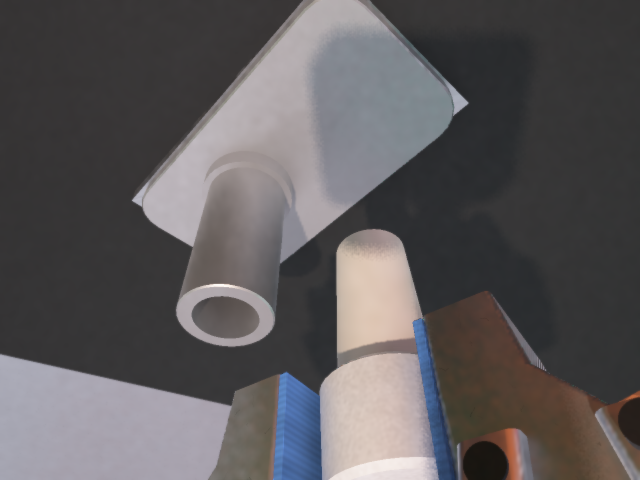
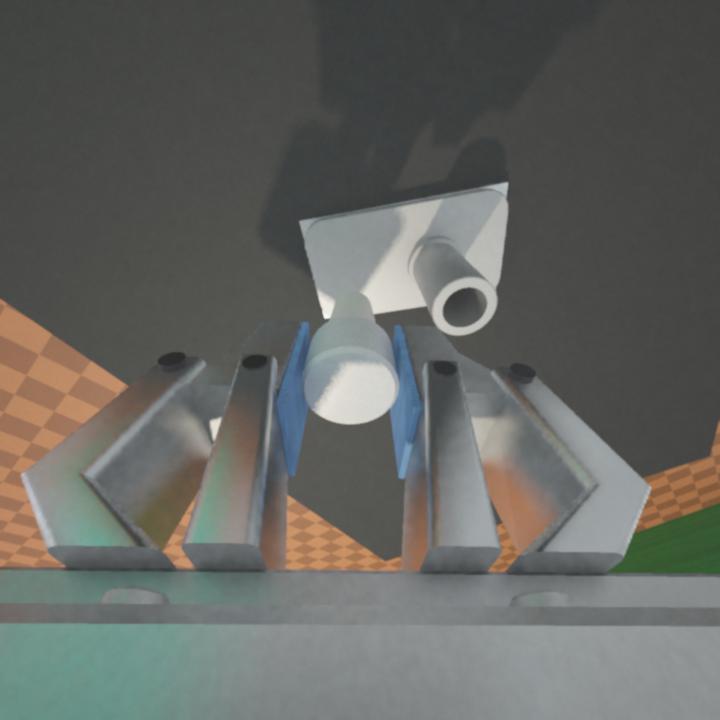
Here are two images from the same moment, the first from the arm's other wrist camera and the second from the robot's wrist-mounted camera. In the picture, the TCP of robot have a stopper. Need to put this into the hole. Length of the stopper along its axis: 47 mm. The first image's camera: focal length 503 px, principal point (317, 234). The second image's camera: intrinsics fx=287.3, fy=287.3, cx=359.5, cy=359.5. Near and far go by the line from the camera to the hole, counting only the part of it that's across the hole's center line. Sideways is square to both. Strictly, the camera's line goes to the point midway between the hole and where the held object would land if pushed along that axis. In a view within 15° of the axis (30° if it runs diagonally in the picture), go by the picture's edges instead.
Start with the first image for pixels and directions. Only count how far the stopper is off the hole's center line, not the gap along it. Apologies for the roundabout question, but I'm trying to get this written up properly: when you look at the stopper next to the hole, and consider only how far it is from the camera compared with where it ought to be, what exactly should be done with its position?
Move it farther from the camera
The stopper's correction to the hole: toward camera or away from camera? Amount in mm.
Away from camera, 27.2 mm.
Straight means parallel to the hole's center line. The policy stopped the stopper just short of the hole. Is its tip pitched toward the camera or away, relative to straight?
Its tip is pitched toward the camera.
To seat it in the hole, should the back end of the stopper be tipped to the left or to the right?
left
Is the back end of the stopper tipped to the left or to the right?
right
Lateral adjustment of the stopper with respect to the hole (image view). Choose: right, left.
Left
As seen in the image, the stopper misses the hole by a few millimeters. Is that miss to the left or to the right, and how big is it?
To the right, 31.1 mm
